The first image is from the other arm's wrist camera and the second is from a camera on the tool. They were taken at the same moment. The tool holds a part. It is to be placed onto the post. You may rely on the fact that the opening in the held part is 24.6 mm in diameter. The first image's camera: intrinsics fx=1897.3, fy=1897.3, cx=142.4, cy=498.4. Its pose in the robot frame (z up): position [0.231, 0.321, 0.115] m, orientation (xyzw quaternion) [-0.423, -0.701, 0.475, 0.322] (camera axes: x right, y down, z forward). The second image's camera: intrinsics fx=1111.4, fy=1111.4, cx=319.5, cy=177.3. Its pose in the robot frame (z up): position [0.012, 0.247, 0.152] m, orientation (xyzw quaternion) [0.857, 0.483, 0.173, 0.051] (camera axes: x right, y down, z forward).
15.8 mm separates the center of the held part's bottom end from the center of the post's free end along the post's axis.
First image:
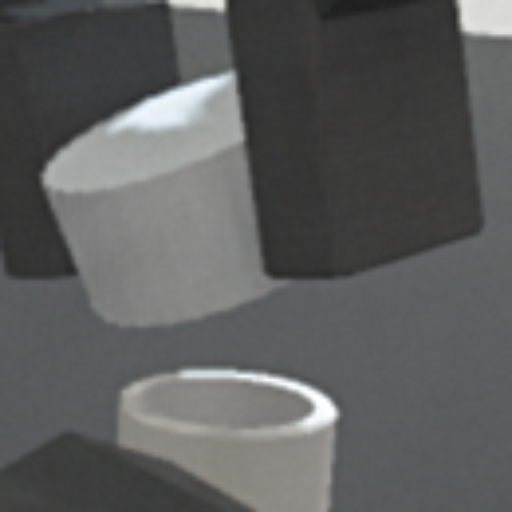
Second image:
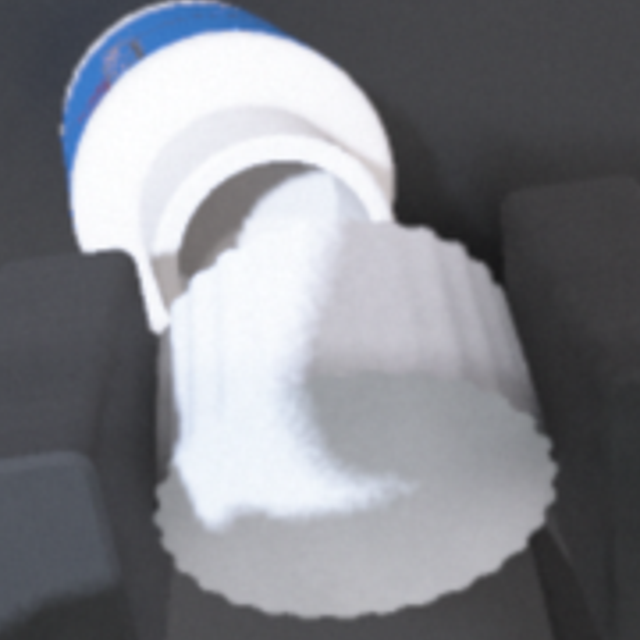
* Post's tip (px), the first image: [227, 401]
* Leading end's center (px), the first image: [223, 259]
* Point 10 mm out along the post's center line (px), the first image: [233, 309]
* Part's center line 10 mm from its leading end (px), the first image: [190, 170]
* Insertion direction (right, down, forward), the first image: [-0.05, 0.94, 0.34]
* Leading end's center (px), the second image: [336, 352]
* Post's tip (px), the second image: [279, 258]
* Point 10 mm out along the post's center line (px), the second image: [304, 296]
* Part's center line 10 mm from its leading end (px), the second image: [350, 453]
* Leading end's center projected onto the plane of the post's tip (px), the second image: [291, 284]
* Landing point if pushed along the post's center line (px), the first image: [214, 407]
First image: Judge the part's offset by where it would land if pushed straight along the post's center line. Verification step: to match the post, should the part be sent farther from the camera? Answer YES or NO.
YES
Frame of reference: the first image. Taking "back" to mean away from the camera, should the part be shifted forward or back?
back
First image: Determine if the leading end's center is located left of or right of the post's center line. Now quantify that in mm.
1.4 mm left
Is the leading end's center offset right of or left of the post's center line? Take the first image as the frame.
Left
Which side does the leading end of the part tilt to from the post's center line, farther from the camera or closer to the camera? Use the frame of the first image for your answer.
Farther
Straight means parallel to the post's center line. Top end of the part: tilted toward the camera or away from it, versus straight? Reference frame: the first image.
Toward
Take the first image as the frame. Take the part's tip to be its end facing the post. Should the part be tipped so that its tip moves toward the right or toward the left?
Its tip should move toward the left.
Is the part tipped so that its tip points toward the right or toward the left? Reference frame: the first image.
Its tip points toward the right.
